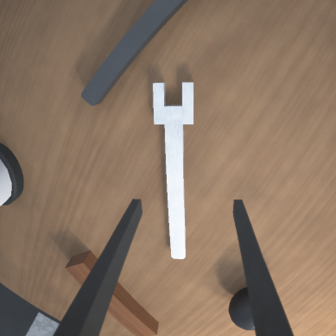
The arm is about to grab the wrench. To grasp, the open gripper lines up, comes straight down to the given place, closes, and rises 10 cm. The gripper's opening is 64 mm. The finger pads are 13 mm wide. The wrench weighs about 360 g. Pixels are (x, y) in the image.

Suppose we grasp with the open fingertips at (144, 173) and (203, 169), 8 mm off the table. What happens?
It's held firmly, and lifts cleanly.
